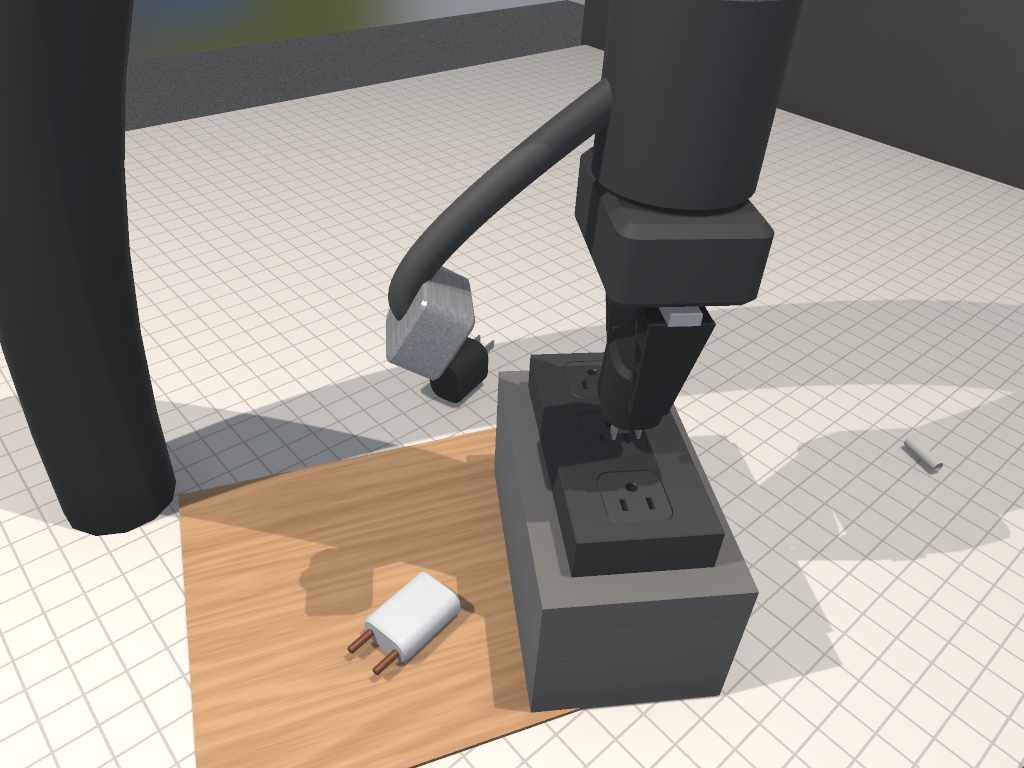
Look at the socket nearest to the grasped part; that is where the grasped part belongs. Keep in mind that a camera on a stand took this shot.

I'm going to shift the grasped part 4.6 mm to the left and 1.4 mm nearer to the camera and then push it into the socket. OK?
Not yet. Swing the grasped part's tail end 3° to the left and 10° further from the camera, pivoting on its tip. Then make that move, and push it straight in.

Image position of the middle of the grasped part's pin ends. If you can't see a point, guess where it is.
[622, 427]

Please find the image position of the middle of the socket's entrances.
[612, 432]

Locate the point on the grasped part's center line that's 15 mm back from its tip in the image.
[627, 408]

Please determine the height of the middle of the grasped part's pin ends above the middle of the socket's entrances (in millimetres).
3.2 mm

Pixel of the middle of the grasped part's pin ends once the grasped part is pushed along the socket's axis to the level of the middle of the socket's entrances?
[621, 431]

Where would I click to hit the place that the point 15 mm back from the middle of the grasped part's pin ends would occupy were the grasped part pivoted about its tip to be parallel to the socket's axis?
[626, 404]

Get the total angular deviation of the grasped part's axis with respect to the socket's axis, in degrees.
11°
